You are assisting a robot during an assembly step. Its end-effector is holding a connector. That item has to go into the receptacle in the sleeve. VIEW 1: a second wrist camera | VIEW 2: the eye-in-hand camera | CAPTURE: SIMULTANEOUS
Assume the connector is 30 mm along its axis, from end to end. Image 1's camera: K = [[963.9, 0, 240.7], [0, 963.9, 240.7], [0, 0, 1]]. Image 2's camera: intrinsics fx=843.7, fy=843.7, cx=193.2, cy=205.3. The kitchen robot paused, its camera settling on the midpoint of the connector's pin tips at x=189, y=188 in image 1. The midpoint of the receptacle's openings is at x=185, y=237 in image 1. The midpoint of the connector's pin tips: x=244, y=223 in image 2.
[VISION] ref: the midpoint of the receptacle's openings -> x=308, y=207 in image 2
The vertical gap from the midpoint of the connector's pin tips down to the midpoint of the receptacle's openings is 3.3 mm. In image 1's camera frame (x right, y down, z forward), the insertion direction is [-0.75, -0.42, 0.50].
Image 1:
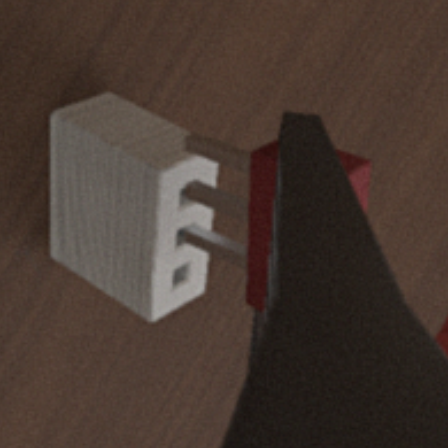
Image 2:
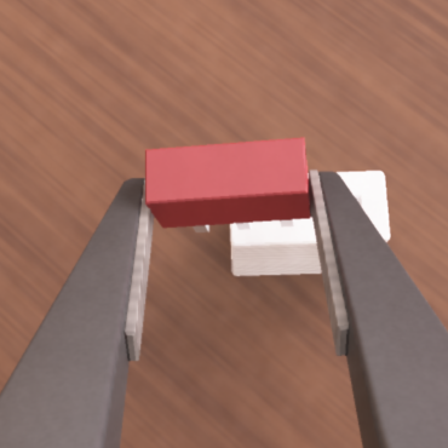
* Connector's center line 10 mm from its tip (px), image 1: x=238, y=208
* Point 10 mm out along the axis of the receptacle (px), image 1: x=229, y=262
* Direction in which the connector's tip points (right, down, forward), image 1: [-0.76, -0.33, 0.56]
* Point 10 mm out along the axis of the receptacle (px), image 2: x=312, y=190
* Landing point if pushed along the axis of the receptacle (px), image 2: x=244, y=228
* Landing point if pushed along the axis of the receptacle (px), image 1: x=174, y=180
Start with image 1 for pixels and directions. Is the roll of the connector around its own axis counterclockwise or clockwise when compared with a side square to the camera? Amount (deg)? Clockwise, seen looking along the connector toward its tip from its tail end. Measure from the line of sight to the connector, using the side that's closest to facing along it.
34° counterclockwise
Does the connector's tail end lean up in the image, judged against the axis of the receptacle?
Yes
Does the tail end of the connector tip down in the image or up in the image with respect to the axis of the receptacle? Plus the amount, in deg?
5° up
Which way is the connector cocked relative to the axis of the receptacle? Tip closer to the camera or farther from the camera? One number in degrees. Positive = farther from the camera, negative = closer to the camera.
4
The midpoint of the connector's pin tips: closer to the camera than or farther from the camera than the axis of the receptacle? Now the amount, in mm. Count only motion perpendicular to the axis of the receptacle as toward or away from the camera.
11 mm closer
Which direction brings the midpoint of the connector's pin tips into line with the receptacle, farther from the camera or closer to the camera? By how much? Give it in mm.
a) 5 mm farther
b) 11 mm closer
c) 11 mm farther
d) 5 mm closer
c
